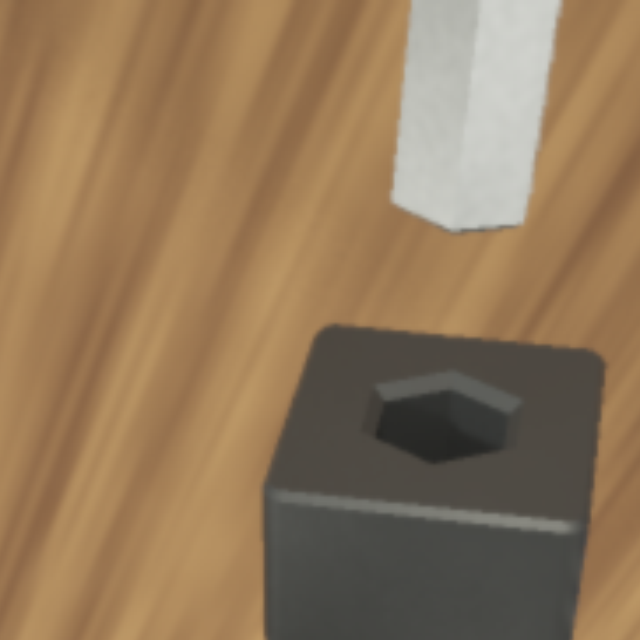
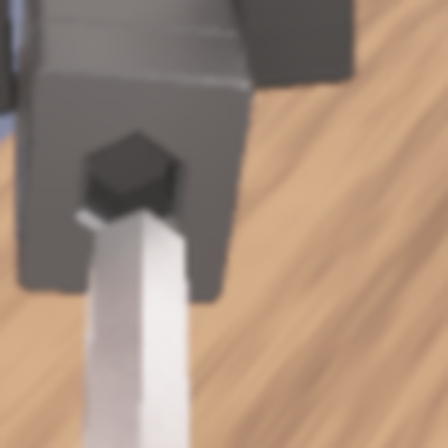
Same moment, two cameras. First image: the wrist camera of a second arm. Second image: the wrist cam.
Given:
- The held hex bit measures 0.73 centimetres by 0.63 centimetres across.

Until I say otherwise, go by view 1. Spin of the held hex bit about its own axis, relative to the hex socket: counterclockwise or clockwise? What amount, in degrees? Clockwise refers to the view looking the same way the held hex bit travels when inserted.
2° clockwise
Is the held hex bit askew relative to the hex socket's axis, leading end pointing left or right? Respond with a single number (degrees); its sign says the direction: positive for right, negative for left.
-3
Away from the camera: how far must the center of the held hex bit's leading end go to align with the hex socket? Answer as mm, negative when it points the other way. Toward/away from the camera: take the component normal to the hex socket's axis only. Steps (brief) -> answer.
View 1: leading end at (461, 204), hex socket at (443, 415)
View 2: leading end at (136, 256), hex socket at (131, 191)
Let g be the gap along the axis, d the offset away from view 1's camera, and s the offset to the right in view 1
s ≈ 0.2 mm
In view 1 it looks 9.9 mm out along the axis: 0.86 g + 0.52 d = 9.9
In view 2 it looks 4.5 mm out along the axis: 0.39 g + 0.91 d - 0.14 s = 4.5
Solving: g = 11.5 mm, d = 0.1 mm
=> -0.1
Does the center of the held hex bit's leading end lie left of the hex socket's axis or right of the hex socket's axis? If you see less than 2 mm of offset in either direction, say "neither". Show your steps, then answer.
Leading end at (461, 204), hex socket at (443, 415)
Gap along the axis ≈ 11.5 mm
Pushed straight in, it lands at (446, 415)
Its miss has a component of 3.0 px right
Scale that way ≈ 18.89 px/mm
Offset = 3.0 / 18.89 = 0.2 mm
=> neither
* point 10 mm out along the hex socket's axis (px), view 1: (456, 235)
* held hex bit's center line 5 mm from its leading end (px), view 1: (475, 100)
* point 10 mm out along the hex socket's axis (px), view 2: (137, 246)
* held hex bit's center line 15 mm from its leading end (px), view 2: (134, 349)
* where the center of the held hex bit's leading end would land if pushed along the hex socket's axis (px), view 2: (129, 192)
